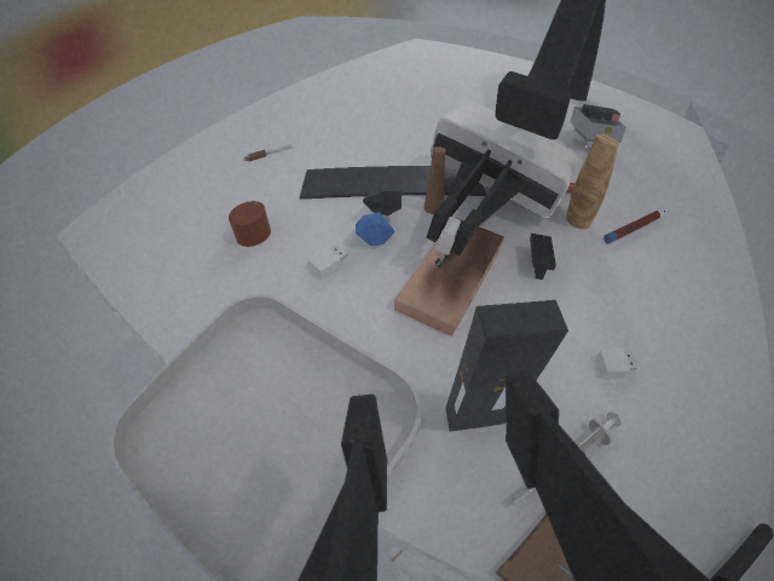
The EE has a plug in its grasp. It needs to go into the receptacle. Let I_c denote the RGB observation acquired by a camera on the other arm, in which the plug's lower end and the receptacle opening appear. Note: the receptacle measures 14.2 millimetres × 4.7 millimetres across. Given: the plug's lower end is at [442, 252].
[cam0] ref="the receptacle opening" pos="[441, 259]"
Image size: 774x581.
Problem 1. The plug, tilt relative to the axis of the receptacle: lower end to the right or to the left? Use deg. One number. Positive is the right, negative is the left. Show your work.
Lower end at [442, 252]
20 mm back along its center line: [449, 233]
If it were straight, that would be at [444, 231]
The difference has a component of 4.7 px to the right
At about 1.44 px/mm, that's 4.7 / 1.44 = 3.3 mm
Its upper end leans asin(3.3 / 20) = 9° that way, so its lower end points to the left
Answer: -9
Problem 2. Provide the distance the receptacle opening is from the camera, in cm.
28.2 cm
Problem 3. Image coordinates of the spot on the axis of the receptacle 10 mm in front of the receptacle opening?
[442, 249]
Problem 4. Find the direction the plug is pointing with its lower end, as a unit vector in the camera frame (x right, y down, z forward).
[-0.14, 0.56, 0.82]
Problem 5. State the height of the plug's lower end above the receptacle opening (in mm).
7.6
